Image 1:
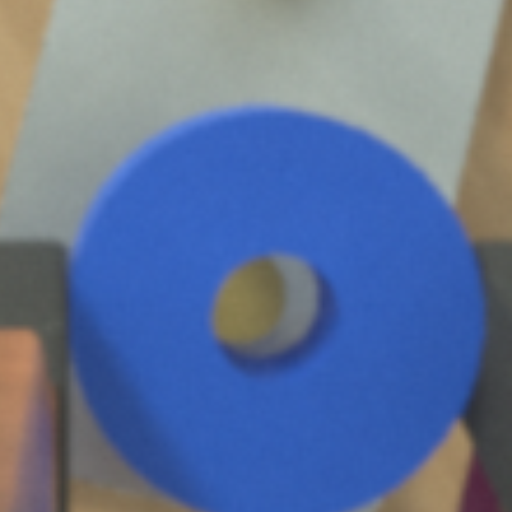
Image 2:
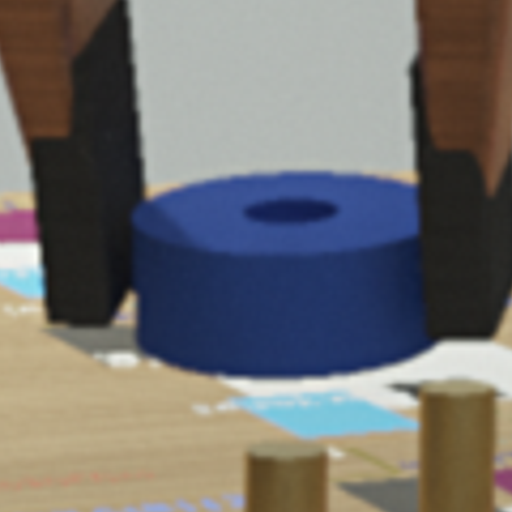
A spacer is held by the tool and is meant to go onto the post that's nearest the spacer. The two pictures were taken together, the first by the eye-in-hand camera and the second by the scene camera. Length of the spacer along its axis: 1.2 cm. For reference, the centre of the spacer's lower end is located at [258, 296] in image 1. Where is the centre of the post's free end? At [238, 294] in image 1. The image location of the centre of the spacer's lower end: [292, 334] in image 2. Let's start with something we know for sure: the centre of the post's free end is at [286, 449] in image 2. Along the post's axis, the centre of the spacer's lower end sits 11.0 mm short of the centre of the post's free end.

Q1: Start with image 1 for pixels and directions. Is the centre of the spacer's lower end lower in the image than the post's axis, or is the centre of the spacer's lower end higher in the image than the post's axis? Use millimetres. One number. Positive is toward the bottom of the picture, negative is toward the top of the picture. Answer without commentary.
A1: 0.1

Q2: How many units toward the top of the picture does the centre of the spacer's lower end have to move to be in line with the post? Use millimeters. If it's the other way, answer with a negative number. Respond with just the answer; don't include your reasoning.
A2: 0.1

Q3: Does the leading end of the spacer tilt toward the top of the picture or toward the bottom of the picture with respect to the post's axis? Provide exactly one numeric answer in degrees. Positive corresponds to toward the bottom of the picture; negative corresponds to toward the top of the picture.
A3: -7

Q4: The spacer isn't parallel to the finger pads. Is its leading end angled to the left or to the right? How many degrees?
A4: 0°
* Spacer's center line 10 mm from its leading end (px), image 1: [272, 314]
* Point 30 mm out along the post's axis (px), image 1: [278, 297]
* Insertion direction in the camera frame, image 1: [0.00, 0.12, 0.99]
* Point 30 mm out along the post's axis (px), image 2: [290, 134]
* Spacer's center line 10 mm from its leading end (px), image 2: [291, 232]
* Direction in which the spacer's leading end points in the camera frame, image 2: [0.00, 0.99, 0.13]
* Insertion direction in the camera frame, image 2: [-0.01, 1.00, 0.01]
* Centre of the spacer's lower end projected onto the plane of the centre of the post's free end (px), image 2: [291, 449]
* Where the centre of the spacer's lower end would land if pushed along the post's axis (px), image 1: [245, 295]
